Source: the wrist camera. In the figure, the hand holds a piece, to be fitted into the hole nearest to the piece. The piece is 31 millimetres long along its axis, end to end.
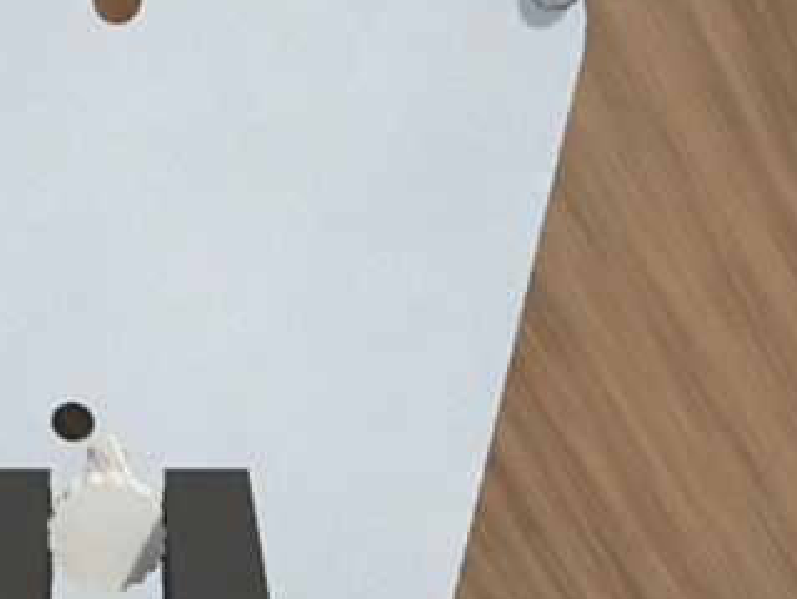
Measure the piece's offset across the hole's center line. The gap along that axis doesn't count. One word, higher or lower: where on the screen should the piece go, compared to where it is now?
lower
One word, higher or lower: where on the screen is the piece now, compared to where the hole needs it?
higher
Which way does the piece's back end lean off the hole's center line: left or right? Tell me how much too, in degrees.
0°
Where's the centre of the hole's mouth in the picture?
(72, 423)
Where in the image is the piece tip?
(107, 452)
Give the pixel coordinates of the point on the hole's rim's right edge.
(95, 423)
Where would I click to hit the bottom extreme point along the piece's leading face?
(107, 471)
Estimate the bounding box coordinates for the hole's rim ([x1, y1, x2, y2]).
[50, 401, 95, 445]
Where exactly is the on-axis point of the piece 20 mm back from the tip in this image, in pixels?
(107, 503)
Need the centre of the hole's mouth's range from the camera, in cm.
15.4 cm
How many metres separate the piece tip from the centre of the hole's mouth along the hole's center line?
Hard to tell from nearly end-on: roughly 0.0110 to 0.0270 m. A look from the side would help.
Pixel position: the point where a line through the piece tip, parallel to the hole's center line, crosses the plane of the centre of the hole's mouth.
(107, 419)
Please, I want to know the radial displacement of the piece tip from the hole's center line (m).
0.0049
